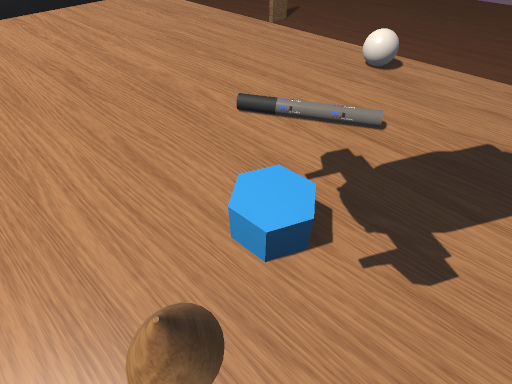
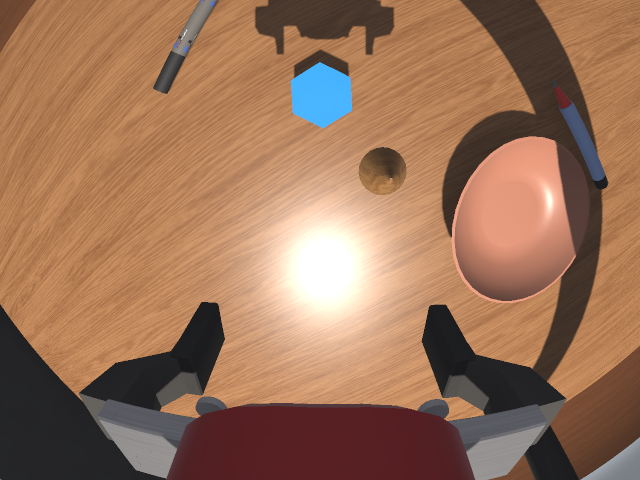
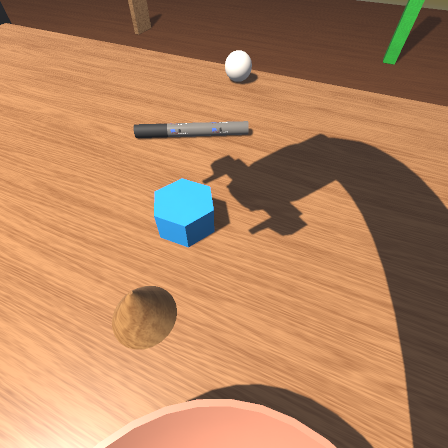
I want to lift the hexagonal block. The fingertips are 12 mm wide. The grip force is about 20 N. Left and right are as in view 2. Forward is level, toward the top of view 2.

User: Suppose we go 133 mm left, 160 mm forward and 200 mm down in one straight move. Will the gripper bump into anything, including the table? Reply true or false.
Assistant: false
